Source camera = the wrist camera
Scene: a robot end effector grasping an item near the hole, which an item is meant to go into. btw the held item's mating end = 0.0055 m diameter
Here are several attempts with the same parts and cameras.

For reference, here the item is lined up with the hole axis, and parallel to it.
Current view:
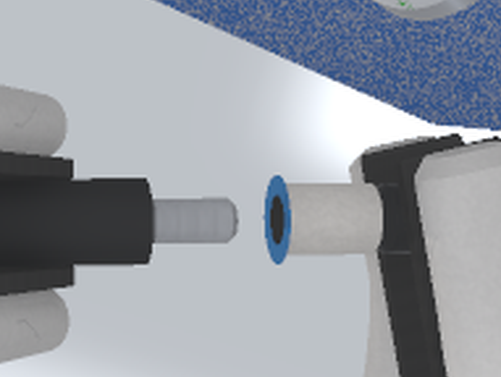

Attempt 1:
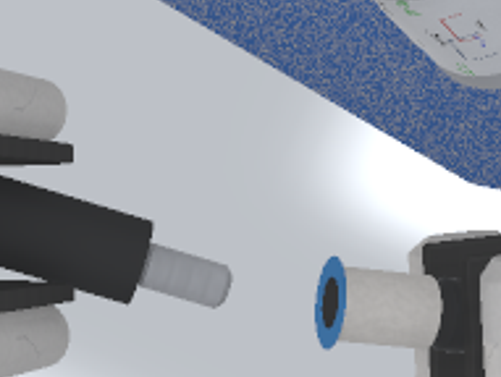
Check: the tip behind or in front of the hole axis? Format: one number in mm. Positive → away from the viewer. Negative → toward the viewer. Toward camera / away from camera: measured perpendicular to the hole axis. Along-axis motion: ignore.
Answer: +4.1

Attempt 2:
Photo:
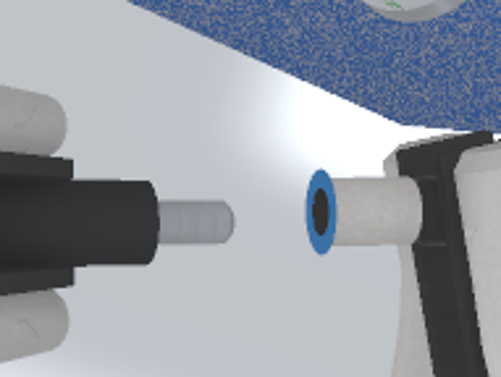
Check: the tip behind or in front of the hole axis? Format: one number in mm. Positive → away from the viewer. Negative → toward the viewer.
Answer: -0.8

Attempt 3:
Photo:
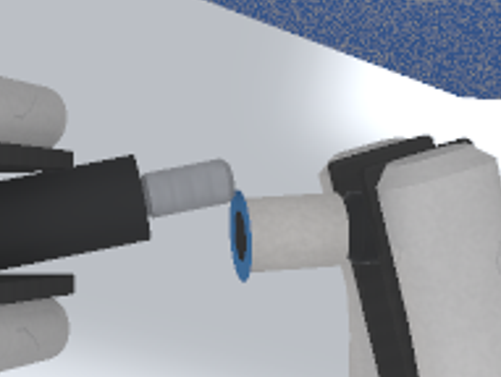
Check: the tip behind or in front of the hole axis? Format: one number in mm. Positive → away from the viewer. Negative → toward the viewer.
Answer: +0.9

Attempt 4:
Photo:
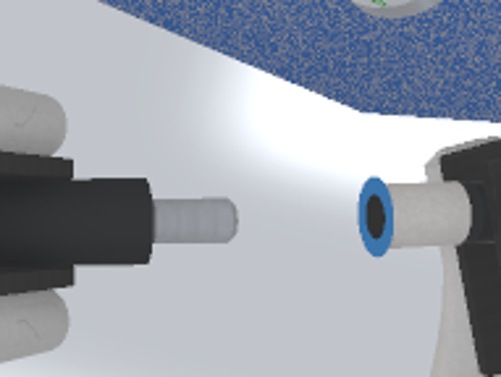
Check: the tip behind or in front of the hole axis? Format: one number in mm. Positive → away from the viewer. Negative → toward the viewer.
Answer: -10.4

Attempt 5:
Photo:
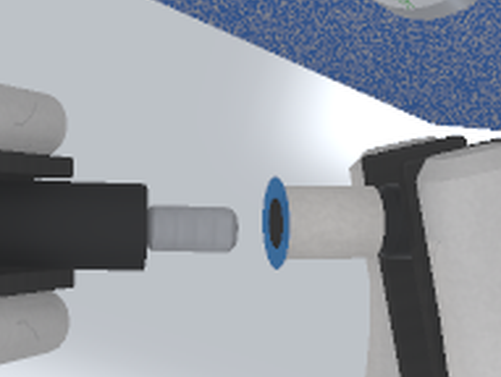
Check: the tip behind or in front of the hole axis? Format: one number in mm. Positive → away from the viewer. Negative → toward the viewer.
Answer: +1.1
